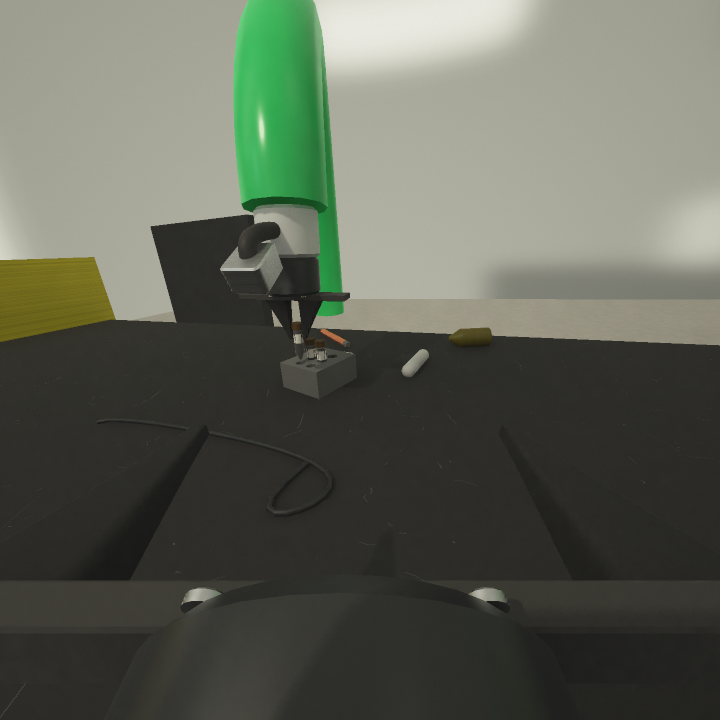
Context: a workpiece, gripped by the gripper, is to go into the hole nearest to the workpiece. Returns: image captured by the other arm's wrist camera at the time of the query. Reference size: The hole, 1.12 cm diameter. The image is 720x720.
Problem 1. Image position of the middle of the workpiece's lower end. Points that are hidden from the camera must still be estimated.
(300, 359)
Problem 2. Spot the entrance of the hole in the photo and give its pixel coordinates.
(301, 362)
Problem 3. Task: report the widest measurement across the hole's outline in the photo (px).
10
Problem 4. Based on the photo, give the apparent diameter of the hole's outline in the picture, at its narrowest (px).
3
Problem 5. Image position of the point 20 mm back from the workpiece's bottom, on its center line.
(299, 342)
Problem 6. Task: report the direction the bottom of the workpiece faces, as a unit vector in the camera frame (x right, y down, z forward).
[0.02, 0.94, 0.35]
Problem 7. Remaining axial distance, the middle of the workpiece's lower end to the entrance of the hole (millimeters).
3.1 mm
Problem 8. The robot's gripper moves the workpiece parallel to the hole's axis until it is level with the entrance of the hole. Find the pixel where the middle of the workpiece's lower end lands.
(301, 362)
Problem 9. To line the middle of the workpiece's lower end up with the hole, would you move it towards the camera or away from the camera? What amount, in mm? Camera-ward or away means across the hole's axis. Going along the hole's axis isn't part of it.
Unclear from this view: probably between 9.0 mm towards and 6.0 mm away. I'd look again from closer, or from another side.
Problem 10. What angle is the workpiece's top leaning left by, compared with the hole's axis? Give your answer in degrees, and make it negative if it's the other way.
-1.9
